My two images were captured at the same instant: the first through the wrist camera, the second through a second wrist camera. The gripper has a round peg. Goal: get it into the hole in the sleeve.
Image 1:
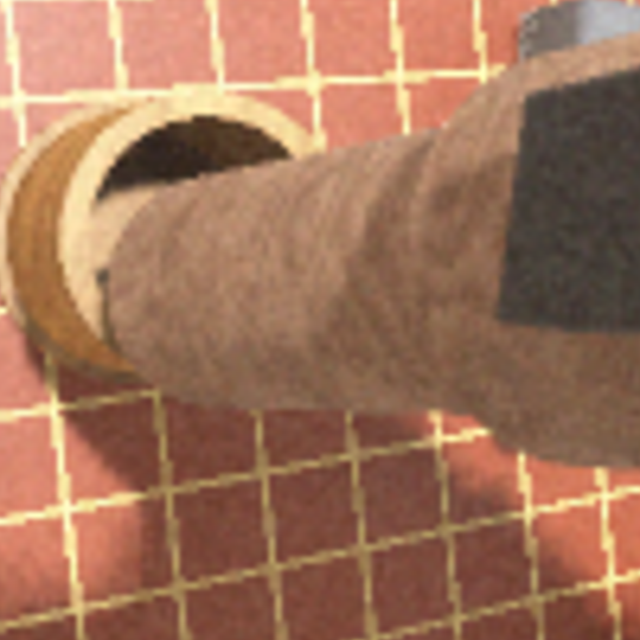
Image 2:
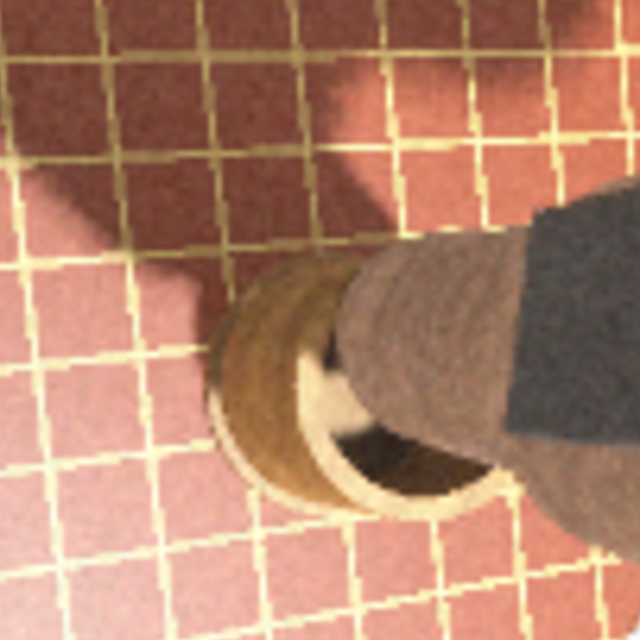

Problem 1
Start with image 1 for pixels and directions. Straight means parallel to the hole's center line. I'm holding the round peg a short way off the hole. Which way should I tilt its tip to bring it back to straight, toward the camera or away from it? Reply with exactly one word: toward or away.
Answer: away
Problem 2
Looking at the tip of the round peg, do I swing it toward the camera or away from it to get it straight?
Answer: Away
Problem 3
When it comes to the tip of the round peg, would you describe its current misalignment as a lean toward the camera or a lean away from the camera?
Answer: Toward
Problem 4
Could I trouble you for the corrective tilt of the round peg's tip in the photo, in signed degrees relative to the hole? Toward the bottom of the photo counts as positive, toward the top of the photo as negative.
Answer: -3°
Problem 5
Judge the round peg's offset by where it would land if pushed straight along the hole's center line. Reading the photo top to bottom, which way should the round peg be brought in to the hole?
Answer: Toward the top
